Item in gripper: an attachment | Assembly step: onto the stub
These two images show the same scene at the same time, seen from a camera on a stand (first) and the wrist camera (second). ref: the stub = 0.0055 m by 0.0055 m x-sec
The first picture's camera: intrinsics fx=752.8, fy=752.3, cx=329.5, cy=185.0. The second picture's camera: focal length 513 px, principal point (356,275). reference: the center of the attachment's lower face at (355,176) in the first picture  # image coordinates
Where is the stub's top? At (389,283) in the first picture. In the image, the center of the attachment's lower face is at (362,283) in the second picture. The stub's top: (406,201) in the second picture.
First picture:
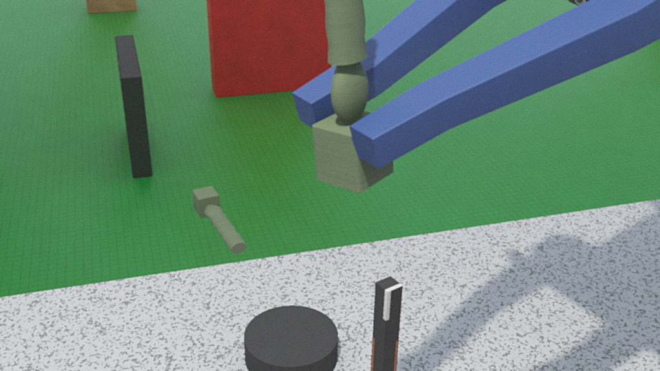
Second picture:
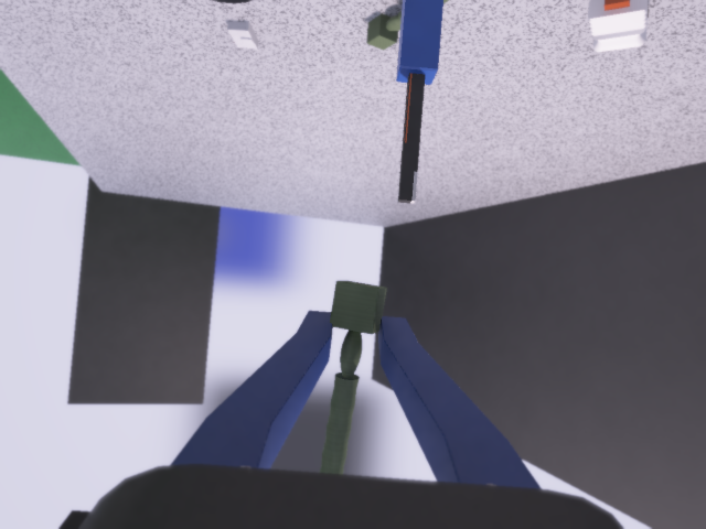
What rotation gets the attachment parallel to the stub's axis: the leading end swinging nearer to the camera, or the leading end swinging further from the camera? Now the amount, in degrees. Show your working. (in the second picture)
If it were straight, the attachment would be seen about 90° from end-on
It's seen about 92° from end-on
Its back end leans 92 - 90 = 2° further from the camera, so its leading end points nearer to the camera
Final answer: Further, 2°

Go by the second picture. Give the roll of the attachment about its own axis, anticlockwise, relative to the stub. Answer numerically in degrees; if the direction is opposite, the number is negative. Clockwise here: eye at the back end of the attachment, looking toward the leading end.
14

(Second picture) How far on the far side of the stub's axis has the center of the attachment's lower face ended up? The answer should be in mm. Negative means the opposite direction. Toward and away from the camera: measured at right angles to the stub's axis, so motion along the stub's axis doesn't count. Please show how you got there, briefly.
The second picture: leading end at (362,283), stub at (406,201)
The first picture: leading end at (355,176), stub at (389,283)
Let g be the gap along the axis, d the offset away from the second picture's camera, and s the offset to the right in the second picture
s ≈ -13.0 mm
In the second picture it looks 29.7 mm out along the axis: 0.99 g + 0.17 d + 0.01 s = 29.7
In the first picture it looks -11.1 mm across the axis (right is positive): -0.7 d + 0.71 s = -11.1
Solving: g = 29.7 mm, d = 2.7 mm
Final answer: 2.7

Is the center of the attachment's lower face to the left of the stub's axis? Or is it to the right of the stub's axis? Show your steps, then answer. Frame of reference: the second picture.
Leading end at (362,283), stub at (406,201)
Gap along the axis ≈ 29.8 mm
Pushed straight on, it lands at (369,200)
Its miss has a component of 37.2 px to the left
Scale that way ≈ 2.85 px/mm
Offset = 37.2 / 2.85 = 13.1 mm
Final answer: Left

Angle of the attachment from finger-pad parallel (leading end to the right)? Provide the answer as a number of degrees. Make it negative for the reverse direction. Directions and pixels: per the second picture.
5

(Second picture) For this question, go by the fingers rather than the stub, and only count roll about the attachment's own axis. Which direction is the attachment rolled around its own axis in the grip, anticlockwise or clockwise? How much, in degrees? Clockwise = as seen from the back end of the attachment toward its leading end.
Anticlockwise, 14°

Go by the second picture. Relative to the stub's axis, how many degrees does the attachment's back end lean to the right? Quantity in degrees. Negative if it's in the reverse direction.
-5

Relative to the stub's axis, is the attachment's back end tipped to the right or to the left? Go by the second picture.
Left
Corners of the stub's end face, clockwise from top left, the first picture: (375,282), (390,275), (402,285), (387,292)
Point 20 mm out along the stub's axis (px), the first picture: (393,223)
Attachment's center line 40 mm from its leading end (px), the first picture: (346,32)
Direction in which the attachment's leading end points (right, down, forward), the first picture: [0.07, 0.89, 0.45]
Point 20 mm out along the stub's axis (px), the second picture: (401,258)
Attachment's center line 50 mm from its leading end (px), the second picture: (339,422)
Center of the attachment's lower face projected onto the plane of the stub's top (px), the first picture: (352,266)

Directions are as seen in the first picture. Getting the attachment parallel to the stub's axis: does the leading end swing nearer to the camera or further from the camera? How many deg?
Further, 2°
